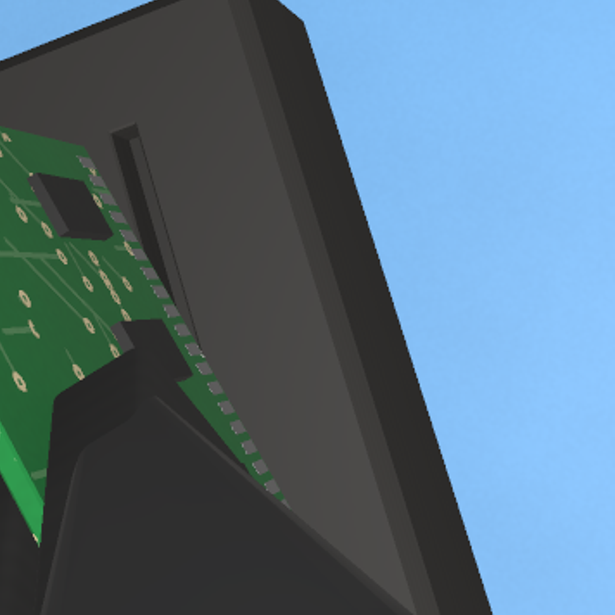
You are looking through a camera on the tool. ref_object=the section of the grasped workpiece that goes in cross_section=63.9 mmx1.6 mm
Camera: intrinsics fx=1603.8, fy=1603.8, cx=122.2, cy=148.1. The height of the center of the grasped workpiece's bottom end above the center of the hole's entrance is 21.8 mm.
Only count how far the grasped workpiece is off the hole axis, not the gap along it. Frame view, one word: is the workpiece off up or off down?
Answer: down
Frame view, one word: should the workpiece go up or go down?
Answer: up
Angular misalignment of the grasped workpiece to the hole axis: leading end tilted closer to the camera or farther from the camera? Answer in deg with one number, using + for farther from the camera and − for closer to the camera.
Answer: 2
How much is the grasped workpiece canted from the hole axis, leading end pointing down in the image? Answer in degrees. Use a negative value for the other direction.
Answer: -3
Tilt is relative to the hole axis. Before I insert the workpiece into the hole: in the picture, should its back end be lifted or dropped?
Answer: Lifted
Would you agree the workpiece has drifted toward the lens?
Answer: Yes
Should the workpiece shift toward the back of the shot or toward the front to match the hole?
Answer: Toward the back
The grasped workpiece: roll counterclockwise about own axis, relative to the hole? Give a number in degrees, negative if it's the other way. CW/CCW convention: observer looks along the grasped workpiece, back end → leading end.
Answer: 13
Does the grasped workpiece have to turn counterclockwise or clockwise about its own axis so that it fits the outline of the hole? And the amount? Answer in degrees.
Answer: 13° clockwise
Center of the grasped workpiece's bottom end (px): [247, 448]
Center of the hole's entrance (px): [203, 415]
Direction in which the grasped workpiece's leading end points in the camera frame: [0.32, 0.08, 0.94]
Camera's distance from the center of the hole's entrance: 17.2 cm
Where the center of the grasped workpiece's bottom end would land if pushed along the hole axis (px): [307, 440]
